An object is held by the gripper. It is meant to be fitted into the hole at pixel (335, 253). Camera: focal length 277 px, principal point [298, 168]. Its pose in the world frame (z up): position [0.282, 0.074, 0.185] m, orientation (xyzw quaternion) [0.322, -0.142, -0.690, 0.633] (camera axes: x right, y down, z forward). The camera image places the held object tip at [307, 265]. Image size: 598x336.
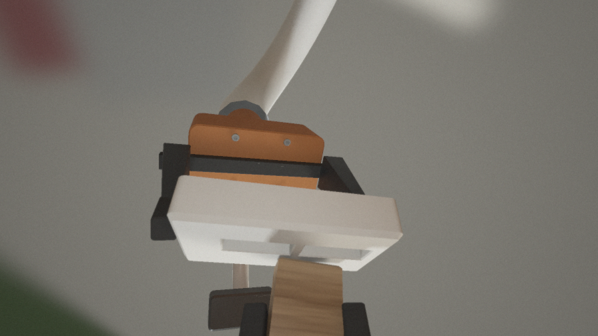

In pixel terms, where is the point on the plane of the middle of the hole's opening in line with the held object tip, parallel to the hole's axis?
[307, 259]
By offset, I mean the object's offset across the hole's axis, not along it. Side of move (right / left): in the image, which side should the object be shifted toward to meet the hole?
Right
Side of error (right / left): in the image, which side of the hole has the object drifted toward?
Left
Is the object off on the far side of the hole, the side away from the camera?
Yes
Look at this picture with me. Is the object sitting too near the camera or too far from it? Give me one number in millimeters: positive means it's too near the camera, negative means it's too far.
-8.1 mm
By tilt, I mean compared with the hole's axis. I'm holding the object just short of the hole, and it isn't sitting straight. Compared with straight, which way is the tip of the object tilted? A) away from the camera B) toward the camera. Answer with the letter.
A
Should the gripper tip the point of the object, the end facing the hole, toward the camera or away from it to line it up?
Toward the camera
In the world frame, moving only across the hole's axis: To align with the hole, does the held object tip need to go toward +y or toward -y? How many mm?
-y, 8.3 mm
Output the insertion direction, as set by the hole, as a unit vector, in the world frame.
[-1.00, 0.00, -0.06]
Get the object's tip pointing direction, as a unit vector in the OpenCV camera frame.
[0.07, -0.79, 0.61]
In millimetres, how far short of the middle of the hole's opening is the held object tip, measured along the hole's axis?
2.3 mm
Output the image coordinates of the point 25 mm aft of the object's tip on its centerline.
[303, 331]
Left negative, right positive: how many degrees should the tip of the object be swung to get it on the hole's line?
-4°
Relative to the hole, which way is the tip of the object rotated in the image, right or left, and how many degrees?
Right, 4 degrees
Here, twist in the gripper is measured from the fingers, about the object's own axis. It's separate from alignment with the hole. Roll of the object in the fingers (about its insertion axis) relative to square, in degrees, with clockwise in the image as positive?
13°
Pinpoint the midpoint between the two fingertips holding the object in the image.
[304, 309]
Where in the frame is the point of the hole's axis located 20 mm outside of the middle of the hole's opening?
[338, 307]
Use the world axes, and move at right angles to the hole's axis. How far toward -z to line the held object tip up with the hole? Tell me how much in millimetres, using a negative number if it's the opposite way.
11.6
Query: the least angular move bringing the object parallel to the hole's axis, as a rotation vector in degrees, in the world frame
[0, -2, -4]
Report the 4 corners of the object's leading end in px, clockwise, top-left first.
[281, 257], [338, 265], [331, 272], [277, 264]
